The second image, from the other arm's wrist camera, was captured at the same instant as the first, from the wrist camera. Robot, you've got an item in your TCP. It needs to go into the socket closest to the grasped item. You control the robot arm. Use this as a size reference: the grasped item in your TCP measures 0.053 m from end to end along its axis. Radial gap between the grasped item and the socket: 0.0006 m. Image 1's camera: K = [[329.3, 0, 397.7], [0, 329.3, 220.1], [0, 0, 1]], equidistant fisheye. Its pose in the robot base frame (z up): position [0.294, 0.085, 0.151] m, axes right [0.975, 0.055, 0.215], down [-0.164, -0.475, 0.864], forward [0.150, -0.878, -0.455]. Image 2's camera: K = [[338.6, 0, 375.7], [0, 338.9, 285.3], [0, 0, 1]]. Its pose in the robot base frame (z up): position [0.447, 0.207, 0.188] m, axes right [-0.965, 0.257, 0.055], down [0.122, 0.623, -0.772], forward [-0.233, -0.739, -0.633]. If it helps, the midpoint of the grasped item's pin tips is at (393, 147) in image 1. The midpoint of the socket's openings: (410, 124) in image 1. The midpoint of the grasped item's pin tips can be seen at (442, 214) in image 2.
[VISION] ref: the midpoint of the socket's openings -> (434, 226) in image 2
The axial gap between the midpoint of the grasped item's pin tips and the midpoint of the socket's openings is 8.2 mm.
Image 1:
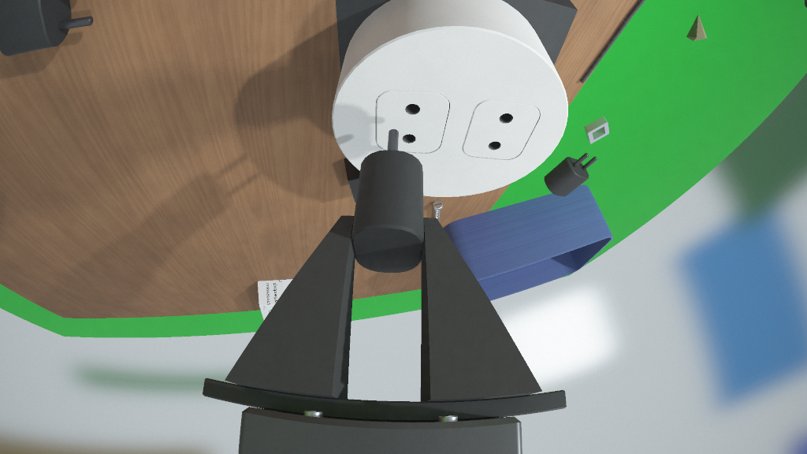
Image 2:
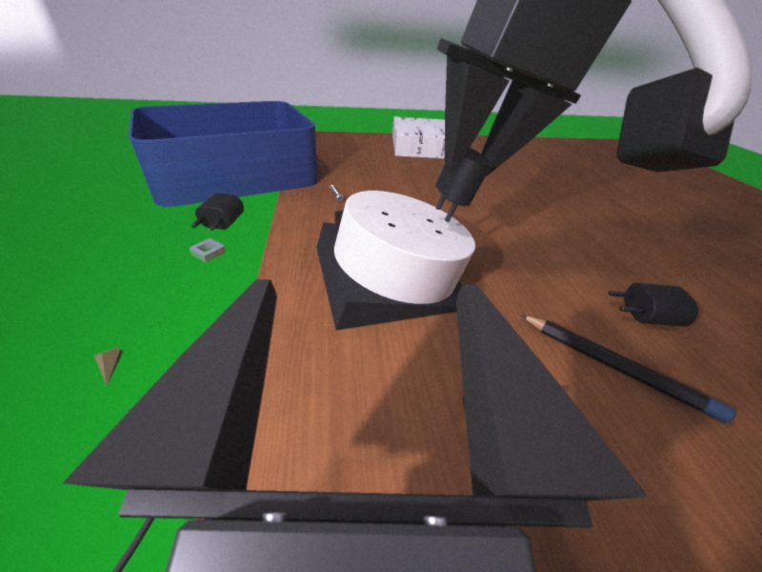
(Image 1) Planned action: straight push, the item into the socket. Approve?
No. Swing the item's tail end 4° away from the viewer, pivoting on its tip. Turn it 2° clockwise, as seen from its tail end. Move the item 7.6 mm to the right and 6.8 mm toward the viewer. Then push it straight in.
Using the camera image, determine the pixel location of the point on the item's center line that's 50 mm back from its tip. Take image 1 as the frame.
(388, 245)
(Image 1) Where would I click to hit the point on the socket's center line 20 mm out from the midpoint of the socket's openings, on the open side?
(410, 158)
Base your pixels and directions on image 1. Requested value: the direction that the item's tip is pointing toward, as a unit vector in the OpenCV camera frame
[0.03, -0.84, 0.54]
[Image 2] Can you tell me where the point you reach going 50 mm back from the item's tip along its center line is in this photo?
(470, 158)
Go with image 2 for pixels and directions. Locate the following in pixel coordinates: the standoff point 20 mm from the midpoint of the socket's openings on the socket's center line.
(443, 204)
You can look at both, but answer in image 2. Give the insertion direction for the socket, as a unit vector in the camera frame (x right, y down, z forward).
[-0.28, 0.78, 0.56]
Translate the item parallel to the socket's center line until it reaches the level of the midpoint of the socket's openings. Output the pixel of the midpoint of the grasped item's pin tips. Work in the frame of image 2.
(438, 223)
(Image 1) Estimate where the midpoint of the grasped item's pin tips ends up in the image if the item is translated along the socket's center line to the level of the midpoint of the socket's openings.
(394, 134)
